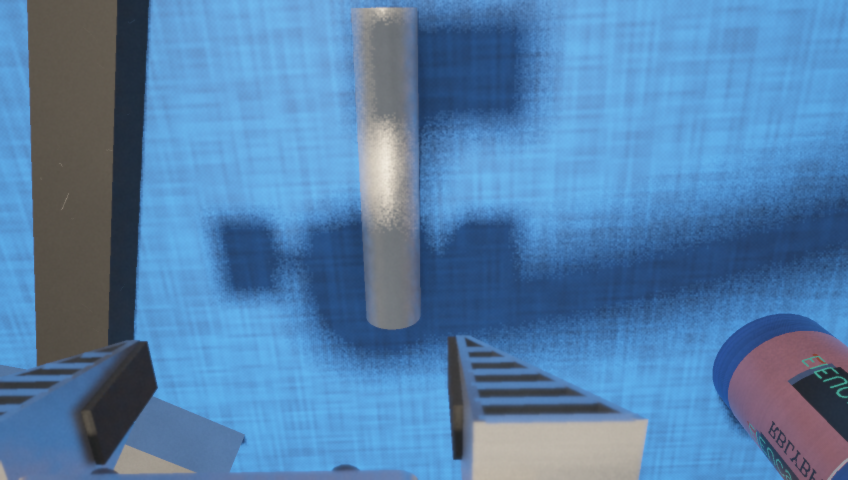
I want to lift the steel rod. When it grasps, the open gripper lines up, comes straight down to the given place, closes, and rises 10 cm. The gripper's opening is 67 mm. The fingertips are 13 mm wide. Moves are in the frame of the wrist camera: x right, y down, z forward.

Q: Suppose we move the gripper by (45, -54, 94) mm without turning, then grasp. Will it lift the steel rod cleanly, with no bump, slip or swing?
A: No

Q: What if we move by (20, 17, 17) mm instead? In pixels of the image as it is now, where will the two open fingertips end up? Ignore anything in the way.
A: (264, 416) and (523, 412)

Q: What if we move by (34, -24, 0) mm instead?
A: (302, 256) and (596, 252)
